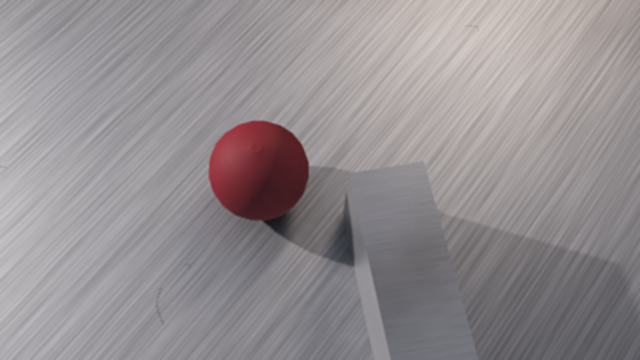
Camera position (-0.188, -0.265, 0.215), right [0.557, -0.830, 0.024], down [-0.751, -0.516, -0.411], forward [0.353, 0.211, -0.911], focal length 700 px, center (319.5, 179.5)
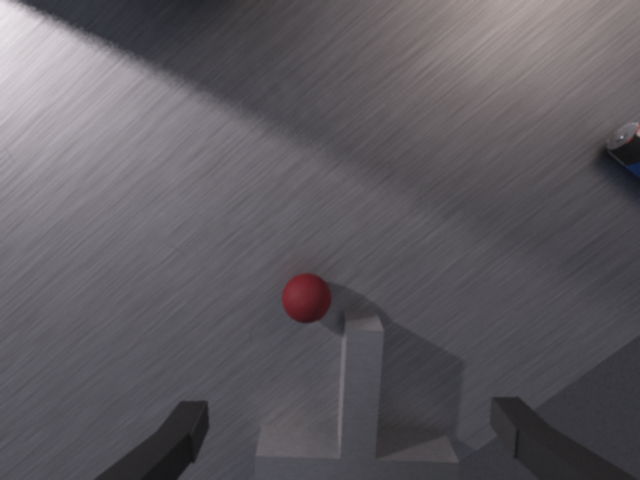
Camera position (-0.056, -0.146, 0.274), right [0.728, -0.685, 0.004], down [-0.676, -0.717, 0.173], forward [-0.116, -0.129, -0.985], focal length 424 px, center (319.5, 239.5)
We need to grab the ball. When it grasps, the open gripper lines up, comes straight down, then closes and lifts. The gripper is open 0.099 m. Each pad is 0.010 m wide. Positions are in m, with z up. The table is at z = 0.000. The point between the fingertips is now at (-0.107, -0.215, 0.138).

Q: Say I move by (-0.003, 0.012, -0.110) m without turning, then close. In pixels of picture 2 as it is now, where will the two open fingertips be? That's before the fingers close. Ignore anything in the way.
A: (237, 299) and (401, 297)

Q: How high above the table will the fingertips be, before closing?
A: 0.028 m

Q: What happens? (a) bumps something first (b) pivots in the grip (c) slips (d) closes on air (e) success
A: c
